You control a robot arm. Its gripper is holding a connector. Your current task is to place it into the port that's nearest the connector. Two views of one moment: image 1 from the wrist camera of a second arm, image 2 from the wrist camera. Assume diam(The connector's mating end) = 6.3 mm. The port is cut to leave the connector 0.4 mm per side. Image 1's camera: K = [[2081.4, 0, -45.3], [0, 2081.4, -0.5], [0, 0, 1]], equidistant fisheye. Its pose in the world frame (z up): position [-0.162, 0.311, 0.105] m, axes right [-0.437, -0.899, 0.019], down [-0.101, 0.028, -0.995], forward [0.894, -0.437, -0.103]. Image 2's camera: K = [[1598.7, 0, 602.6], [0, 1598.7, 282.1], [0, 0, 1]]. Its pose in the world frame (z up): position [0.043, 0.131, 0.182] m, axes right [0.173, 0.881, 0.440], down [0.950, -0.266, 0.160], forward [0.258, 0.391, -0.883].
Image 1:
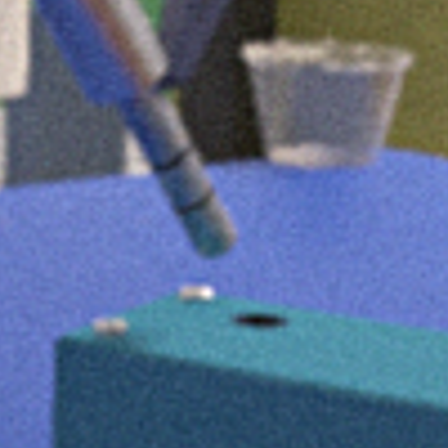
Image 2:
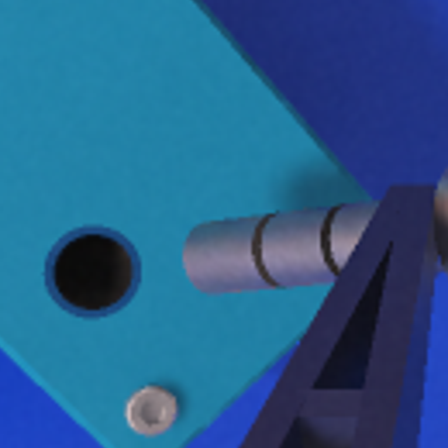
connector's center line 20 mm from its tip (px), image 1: [158, 136]
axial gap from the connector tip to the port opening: 11.4 mm
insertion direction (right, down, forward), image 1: [-0.02, 0.99, 0.10]
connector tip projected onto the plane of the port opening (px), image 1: [216, 328]
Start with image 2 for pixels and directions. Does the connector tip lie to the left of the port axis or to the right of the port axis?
right
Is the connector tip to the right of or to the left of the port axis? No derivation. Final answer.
right
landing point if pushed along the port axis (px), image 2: [176, 241]
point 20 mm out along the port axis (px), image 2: [132, 310]
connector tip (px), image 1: [219, 248]
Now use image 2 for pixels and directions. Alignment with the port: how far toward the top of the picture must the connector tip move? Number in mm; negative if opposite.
-2.4
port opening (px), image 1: [259, 320]
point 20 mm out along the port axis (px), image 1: [266, 181]
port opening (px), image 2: [93, 272]
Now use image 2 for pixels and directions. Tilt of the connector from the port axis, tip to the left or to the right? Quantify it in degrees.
33 degrees left
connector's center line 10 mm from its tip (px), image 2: [287, 249]
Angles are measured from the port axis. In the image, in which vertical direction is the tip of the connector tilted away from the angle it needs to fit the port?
Down
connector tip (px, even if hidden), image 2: [202, 259]
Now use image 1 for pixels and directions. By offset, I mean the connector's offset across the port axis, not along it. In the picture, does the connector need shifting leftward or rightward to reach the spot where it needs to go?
It needs shifting rightward.
